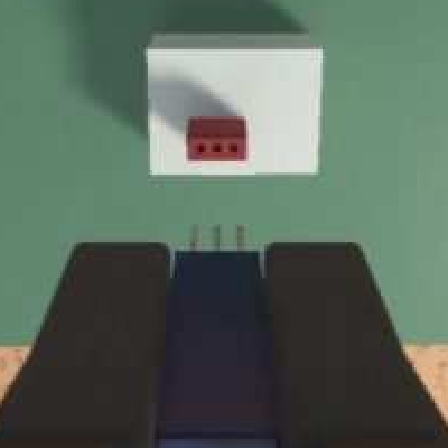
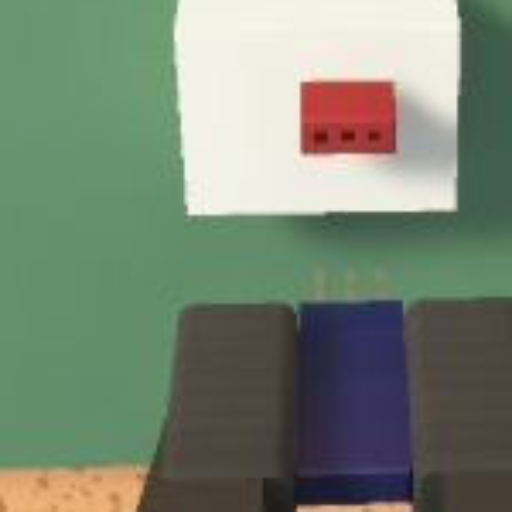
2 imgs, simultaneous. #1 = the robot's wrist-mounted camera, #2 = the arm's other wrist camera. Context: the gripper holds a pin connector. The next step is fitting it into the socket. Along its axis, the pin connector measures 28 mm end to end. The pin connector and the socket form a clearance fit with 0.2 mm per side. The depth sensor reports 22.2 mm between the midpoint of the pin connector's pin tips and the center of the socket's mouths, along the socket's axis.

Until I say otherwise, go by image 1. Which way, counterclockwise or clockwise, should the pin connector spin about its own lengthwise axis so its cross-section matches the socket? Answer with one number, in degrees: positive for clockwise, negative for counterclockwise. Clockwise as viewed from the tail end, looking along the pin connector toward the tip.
0
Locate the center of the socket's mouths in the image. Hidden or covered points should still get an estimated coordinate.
[217, 149]
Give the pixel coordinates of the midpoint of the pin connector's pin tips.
[217, 229]
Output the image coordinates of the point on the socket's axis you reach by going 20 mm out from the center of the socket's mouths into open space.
[217, 219]
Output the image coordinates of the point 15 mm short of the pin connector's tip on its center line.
[217, 323]
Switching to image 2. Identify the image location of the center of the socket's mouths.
[348, 137]
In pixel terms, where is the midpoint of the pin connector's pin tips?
[350, 271]
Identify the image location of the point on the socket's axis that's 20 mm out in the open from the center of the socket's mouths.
[349, 255]
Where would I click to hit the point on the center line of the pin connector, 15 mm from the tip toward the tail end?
[352, 380]
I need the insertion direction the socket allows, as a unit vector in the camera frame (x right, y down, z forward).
[-0.07, -0.52, 0.85]
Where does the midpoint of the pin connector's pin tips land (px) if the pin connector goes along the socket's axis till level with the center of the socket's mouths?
[348, 138]
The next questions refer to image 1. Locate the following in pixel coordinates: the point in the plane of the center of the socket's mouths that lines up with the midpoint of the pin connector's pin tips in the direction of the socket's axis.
[216, 148]
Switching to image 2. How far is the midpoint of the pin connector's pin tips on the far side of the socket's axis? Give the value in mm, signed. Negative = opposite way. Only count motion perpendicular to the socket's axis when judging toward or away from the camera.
0.1
